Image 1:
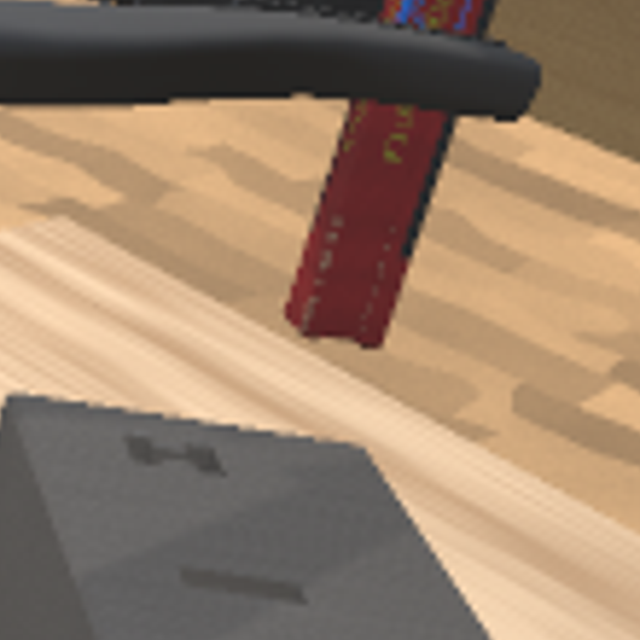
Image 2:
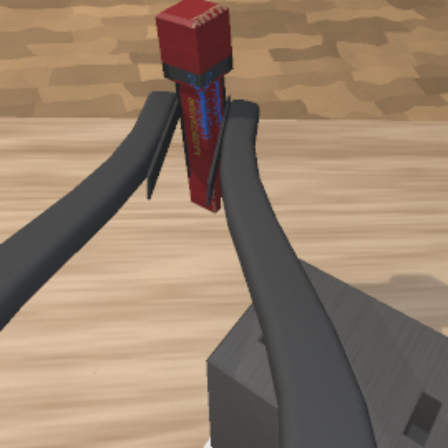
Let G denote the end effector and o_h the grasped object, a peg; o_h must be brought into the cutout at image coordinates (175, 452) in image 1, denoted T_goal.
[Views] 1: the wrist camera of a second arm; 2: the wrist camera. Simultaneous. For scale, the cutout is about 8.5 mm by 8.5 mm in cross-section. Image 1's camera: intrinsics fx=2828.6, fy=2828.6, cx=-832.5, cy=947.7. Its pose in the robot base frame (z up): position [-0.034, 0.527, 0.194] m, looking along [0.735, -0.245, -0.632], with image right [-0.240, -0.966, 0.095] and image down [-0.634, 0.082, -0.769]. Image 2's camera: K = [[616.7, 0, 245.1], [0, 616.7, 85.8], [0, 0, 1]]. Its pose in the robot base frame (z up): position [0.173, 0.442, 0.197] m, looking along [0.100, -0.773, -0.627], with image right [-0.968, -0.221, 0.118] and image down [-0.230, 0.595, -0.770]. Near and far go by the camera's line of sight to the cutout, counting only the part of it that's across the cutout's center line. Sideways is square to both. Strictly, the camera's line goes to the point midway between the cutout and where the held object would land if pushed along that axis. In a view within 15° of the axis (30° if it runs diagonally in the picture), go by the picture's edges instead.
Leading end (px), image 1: (330, 335)
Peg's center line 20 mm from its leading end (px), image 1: (394, 139)
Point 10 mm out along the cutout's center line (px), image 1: (208, 348)
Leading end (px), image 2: (213, 200)
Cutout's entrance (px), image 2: (286, 335)
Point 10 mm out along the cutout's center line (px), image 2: (288, 307)
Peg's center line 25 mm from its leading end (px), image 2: (204, 123)
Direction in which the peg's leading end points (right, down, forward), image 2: [0.06, 0.85, 0.52]
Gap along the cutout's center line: 2.6 mm
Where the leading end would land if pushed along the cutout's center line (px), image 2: (213, 207)
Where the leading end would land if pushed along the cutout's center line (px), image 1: (322, 359)

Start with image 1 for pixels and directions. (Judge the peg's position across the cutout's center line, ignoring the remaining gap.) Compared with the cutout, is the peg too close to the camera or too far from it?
Too far

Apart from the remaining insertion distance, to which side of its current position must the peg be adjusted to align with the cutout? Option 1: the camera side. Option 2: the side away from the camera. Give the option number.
1

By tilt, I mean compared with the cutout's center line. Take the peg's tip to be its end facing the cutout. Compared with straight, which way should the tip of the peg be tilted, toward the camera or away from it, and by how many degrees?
Away from the camera, 4.8°

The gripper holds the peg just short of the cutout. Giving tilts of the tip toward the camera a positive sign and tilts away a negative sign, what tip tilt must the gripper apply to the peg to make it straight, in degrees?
-4.8°

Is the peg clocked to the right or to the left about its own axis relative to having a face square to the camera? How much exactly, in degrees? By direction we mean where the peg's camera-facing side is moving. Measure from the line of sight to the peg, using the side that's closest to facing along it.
Unclear from this view: probably between 6.0° right and 39.0° right. I'd look again from closer, or from another side.

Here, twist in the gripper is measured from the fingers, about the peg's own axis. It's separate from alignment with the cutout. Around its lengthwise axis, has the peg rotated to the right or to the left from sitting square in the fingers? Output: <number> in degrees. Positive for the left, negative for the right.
30.9

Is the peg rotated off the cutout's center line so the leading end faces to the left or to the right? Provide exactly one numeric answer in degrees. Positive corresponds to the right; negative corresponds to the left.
0.7

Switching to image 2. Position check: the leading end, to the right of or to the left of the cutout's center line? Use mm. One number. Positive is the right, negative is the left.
-17.7

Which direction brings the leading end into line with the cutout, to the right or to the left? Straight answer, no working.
Right
